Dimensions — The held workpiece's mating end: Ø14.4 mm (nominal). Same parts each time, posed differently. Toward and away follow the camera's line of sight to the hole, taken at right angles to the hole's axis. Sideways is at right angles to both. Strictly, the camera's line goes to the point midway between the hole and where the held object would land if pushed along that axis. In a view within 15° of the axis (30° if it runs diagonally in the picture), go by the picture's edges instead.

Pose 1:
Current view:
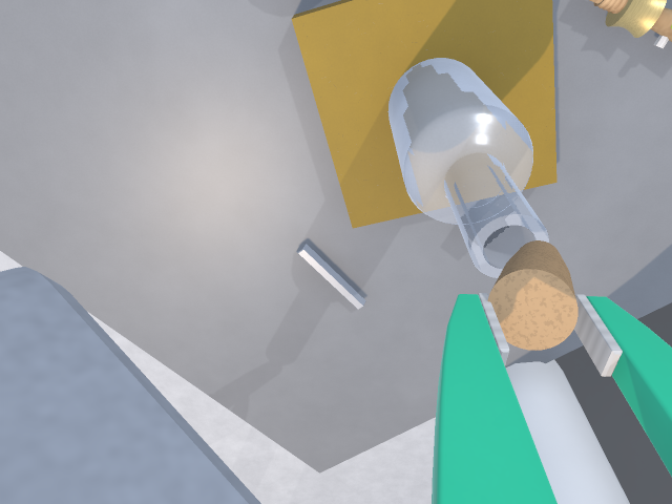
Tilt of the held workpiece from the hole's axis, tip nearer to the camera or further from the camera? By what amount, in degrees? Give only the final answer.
Further, 30°
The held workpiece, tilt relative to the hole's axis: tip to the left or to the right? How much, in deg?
Right, 8°
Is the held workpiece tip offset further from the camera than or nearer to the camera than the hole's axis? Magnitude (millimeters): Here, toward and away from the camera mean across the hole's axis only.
Nearer, 1.2 mm
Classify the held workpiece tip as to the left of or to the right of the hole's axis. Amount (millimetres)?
Right, 4.7 mm
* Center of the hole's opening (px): (509, 247)
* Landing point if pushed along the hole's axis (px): (523, 237)
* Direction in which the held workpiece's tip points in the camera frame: [0.40, -0.18, 0.90]

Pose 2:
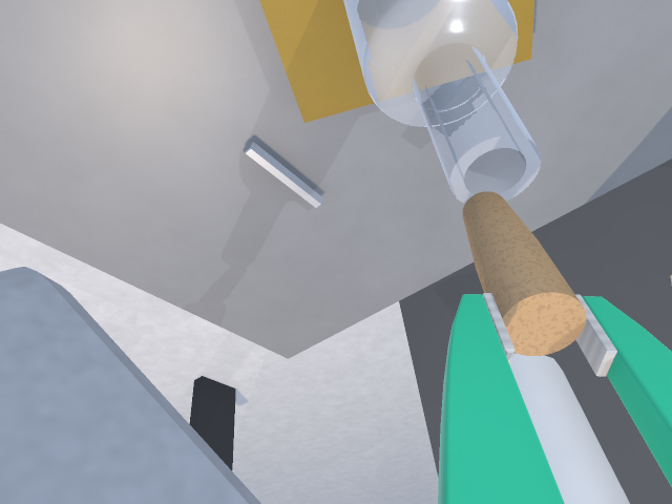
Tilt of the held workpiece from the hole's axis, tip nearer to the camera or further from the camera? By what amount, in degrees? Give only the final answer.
Further, 17°
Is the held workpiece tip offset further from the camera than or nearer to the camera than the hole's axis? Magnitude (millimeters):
Further, 9.0 mm
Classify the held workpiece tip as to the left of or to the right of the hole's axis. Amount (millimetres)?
Left, 6.0 mm
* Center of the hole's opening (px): (494, 173)
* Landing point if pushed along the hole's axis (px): (482, 206)
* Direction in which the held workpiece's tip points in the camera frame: [0.02, -0.55, 0.84]

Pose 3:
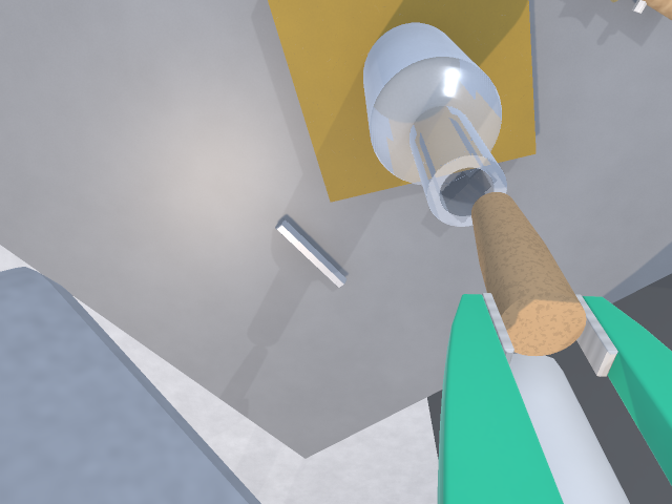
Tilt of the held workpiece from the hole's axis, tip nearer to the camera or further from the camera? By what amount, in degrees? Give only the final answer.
Further, 2°
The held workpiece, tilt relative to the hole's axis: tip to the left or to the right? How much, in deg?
Right, 3°
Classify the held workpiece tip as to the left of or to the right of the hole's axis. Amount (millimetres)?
Right, 3.9 mm
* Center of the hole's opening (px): (466, 192)
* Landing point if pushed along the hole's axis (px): (482, 190)
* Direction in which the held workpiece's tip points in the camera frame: [0.07, -0.54, 0.84]

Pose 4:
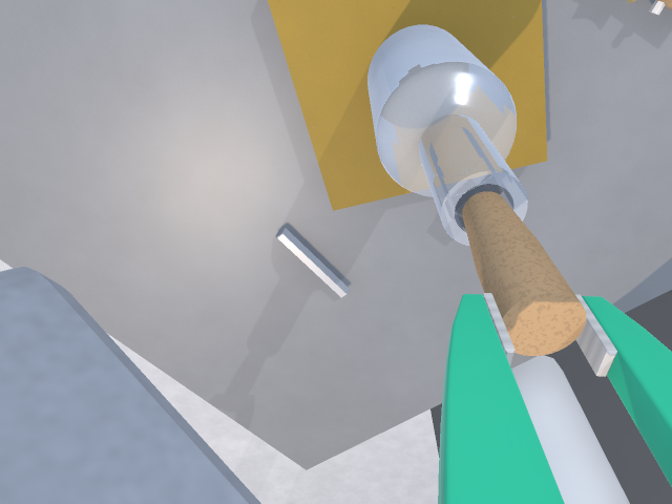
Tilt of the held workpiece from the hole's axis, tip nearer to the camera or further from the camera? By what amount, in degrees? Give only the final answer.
0°
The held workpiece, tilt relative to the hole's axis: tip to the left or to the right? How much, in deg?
0°
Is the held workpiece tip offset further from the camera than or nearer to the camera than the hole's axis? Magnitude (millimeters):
0.0 mm
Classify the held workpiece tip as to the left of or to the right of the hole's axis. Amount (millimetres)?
0.0 mm
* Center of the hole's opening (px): (484, 210)
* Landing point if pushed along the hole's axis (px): (484, 210)
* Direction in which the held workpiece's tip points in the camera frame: [0.02, -0.55, 0.84]

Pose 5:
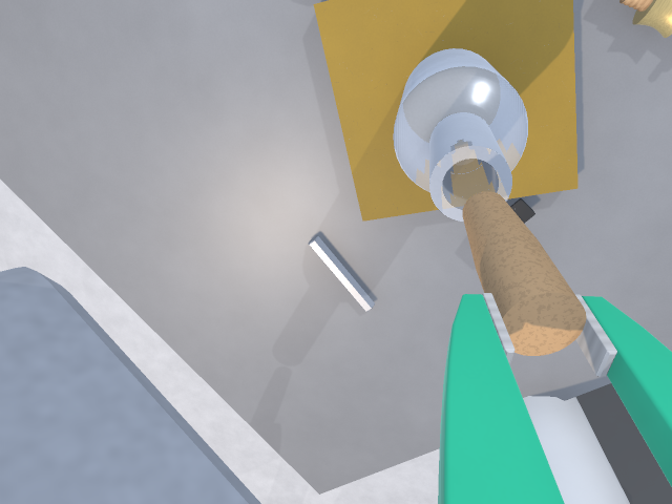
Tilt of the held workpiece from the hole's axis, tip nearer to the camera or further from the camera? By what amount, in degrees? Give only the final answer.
Nearer, 9°
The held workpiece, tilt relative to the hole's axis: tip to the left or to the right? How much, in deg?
Left, 6°
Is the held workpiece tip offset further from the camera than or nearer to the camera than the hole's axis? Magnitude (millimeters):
Further, 3.8 mm
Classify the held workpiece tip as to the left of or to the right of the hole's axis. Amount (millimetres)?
Right, 1.8 mm
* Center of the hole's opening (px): (470, 185)
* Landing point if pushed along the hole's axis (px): (480, 196)
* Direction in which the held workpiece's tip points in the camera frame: [0.02, -0.55, 0.84]

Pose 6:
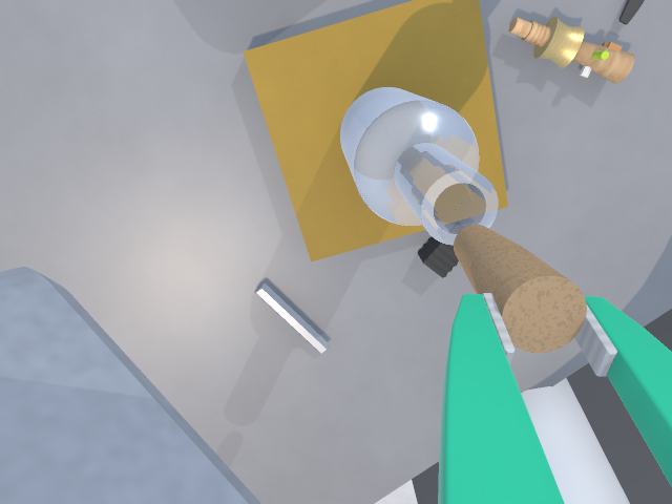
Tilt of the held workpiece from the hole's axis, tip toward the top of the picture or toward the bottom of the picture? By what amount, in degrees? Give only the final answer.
Down, 4°
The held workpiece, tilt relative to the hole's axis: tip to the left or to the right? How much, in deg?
Right, 3°
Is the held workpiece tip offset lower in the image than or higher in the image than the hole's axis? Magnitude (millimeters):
Lower, 6.5 mm
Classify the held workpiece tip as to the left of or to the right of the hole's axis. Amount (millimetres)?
Right, 1.2 mm
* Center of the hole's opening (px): (459, 209)
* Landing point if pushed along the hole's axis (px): (461, 230)
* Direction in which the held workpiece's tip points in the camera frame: [-0.02, -0.31, 0.95]

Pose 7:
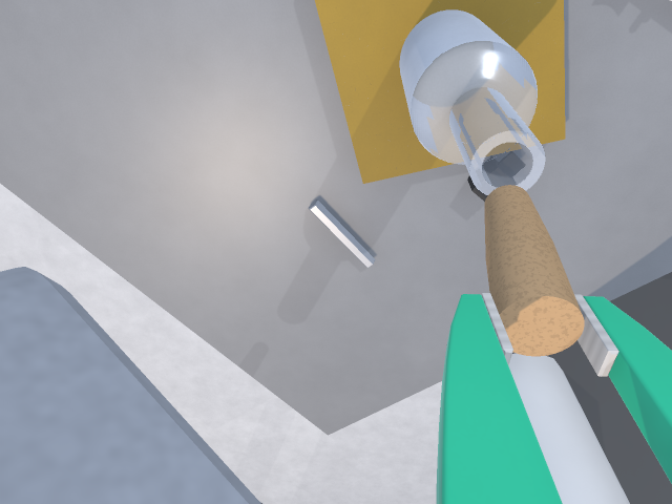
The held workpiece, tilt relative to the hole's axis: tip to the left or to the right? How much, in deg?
Right, 6°
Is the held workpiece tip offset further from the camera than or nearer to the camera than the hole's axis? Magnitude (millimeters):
Nearer, 5.2 mm
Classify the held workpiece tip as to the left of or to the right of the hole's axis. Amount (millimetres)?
Left, 4.8 mm
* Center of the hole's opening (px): (507, 165)
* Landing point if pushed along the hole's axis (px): (485, 160)
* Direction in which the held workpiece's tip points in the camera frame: [0.15, -0.59, 0.79]

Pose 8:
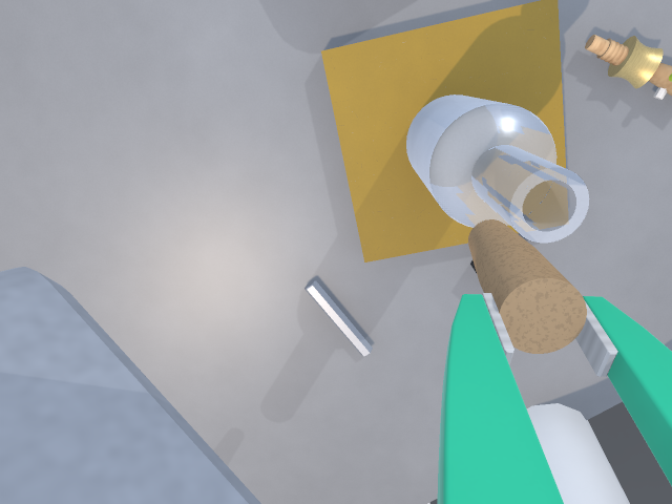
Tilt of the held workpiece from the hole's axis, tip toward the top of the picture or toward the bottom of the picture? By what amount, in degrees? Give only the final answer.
0°
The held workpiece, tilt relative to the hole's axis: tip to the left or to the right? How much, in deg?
Right, 3°
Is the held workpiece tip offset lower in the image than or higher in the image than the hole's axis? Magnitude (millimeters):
Lower, 6.1 mm
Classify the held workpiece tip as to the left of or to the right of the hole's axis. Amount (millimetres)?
Left, 19.3 mm
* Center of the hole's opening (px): (549, 206)
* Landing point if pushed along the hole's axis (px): (478, 226)
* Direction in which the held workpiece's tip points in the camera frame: [0.08, -0.34, 0.94]
